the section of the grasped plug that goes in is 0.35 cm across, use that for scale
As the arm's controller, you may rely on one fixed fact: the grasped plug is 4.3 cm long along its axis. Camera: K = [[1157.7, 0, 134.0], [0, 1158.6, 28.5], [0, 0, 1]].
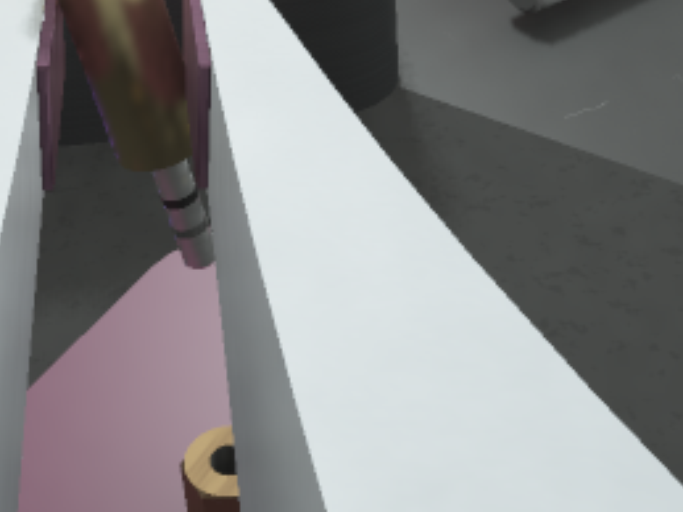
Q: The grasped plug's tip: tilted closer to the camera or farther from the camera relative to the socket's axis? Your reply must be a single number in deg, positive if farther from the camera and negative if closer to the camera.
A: 0

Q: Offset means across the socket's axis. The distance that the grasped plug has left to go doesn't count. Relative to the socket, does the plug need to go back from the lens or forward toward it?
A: Forward toward the lens, 8.7 mm.

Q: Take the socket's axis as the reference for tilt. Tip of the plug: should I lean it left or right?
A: Left.

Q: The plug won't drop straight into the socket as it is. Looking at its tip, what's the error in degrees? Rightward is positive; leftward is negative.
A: +10°

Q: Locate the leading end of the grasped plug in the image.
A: (202, 261)

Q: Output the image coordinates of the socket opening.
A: (229, 460)

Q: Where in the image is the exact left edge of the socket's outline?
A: (209, 462)

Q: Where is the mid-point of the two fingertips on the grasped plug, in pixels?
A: (123, 15)

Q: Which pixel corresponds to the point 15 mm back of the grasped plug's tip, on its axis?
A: (158, 135)

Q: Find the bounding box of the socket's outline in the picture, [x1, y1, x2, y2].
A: [209, 444, 249, 475]

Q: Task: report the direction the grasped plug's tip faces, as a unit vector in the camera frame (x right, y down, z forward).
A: [0.30, 0.86, 0.41]

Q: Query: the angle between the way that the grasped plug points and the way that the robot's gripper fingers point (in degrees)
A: 90

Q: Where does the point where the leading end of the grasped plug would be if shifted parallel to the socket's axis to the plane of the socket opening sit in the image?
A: (220, 396)

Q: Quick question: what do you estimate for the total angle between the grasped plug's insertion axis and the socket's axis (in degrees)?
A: 10

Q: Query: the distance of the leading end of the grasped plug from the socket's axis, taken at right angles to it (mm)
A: 8.7
